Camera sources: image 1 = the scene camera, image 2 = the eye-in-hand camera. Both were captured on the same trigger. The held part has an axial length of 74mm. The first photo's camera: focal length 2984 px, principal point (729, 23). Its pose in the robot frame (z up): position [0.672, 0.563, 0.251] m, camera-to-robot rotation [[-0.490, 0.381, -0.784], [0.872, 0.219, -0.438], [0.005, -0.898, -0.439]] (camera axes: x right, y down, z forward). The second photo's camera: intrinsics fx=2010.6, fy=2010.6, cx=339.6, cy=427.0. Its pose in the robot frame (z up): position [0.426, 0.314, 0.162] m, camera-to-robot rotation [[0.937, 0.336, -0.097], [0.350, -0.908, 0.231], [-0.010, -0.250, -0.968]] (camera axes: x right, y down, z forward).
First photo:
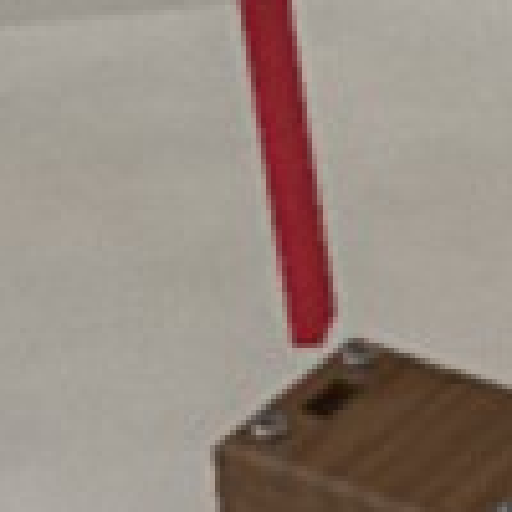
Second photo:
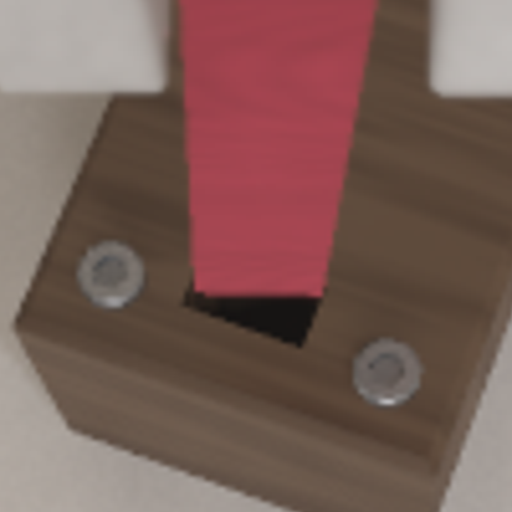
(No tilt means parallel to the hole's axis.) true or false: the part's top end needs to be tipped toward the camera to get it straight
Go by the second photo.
false

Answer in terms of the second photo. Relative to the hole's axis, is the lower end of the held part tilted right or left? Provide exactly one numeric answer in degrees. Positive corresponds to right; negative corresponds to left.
-3

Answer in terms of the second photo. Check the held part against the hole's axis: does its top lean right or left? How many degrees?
right, 3 degrees

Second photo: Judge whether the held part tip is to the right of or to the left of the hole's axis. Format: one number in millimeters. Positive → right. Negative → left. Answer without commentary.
1

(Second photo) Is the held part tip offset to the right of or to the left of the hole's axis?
right

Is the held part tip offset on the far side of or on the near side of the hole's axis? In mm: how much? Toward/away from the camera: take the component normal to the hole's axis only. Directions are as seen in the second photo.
near side, 2 mm

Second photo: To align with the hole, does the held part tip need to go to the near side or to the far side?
far side

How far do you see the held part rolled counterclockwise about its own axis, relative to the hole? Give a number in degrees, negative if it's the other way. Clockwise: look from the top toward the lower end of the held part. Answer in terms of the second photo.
20
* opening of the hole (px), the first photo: (332, 398)
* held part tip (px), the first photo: (314, 330)
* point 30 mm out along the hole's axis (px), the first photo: (320, 203)
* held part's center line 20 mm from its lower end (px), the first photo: (295, 203)
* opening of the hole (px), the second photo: (253, 295)
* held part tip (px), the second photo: (258, 264)
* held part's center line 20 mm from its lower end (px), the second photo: (265, 160)
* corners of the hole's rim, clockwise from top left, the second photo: (206, 242), (327, 285), (302, 348), (180, 305)
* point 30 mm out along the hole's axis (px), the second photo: (225, 123)
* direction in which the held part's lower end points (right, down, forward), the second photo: [-0.06, 0.20, 0.98]
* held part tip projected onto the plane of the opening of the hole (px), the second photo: (266, 317)
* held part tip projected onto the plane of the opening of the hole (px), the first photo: (319, 401)
